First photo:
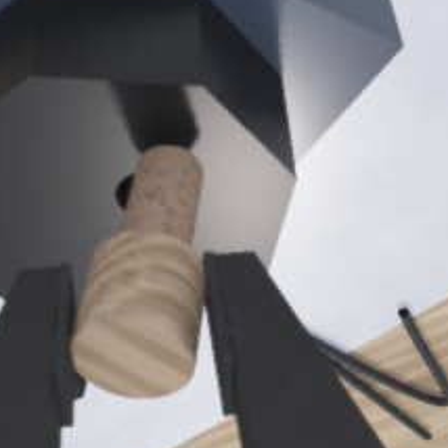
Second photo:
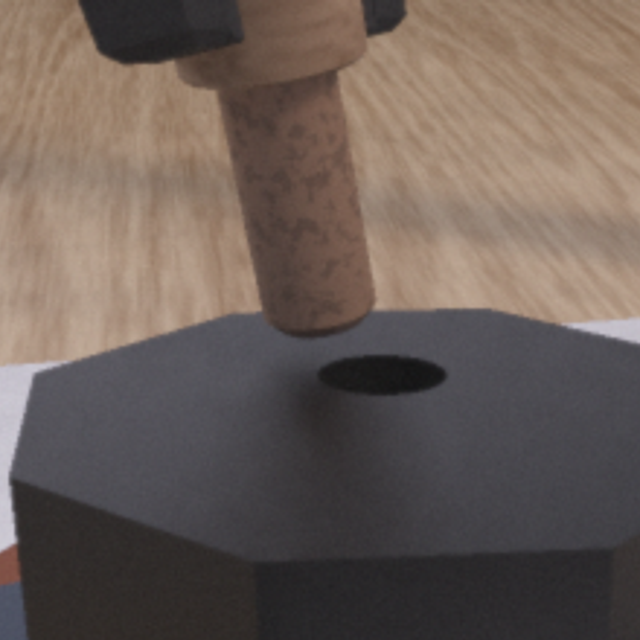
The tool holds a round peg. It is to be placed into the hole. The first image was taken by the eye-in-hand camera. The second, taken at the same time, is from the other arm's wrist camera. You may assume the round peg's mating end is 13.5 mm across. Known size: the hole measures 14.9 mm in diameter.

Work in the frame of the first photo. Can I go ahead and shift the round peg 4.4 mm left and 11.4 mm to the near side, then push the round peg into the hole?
Not yet. That move goes the wrong way. Swing the round peg's tail end 8° right and 5° to the far side, pivoting on its tip. Shift the round peg 4.4 mm left and 11.4 mm to the far side. Then slide it straight in.
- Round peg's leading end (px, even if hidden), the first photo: [171, 166]
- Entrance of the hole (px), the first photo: [149, 195]
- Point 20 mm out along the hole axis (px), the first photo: [149, 267]
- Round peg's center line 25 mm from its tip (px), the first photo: [153, 252]
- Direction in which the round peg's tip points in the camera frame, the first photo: [0.19, -0.71, 0.68]
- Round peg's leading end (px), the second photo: [322, 322]
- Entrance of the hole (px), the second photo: [382, 374]
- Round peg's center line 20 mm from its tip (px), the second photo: [290, 153]
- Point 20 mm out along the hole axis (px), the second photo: [380, 198]
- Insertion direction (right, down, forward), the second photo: [-0.03, 0.88, 0.47]
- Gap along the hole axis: 3.1 mm
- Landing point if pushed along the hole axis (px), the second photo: [323, 347]
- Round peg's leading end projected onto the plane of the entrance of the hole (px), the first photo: [171, 155]
